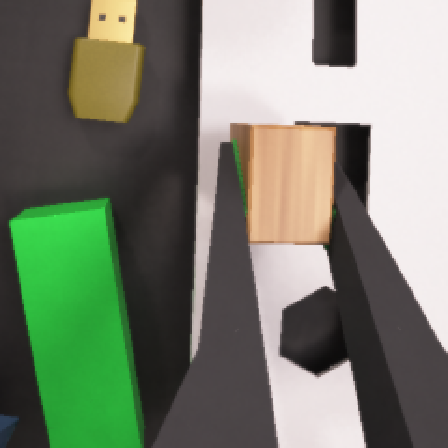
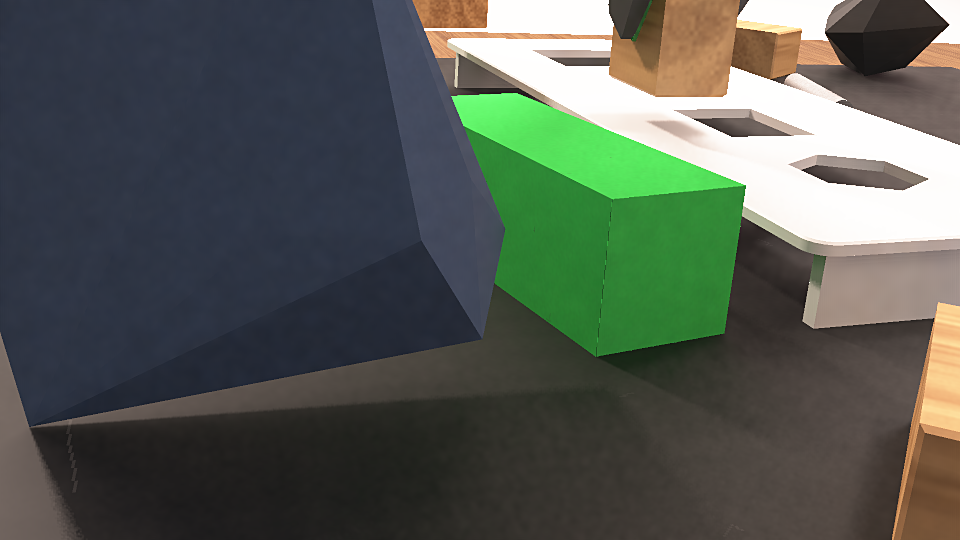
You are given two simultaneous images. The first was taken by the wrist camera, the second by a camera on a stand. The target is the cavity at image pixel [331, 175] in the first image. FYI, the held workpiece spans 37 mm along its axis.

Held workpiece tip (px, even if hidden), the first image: (262, 171)
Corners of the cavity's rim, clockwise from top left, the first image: (294, 121), (372, 124), (367, 227), (289, 226)
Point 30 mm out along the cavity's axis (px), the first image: (365, 186)
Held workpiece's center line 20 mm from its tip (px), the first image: (276, 178)
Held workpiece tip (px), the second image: (665, 87)
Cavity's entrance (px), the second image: (741, 121)
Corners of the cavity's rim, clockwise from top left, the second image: (671, 109), (750, 108), (816, 135), (731, 137)
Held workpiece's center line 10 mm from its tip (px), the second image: (670, 40)
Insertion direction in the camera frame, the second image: [-0.06, 0.94, 0.35]
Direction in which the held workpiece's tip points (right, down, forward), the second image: [-0.06, 0.94, 0.35]
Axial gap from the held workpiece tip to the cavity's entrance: 8 mm
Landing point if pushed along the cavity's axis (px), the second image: (661, 122)
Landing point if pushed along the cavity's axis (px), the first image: (257, 169)
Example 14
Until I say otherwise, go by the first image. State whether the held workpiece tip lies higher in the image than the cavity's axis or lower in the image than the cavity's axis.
Higher
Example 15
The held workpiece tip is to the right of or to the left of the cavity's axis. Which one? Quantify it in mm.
Left, 20 mm
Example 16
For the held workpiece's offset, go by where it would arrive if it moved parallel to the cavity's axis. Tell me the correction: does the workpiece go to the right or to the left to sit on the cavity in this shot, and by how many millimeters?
To the right, 20 millimeters
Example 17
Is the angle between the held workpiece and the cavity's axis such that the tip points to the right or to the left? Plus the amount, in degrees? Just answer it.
0°
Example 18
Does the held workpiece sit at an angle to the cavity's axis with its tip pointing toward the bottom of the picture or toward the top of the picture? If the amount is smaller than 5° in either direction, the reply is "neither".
neither
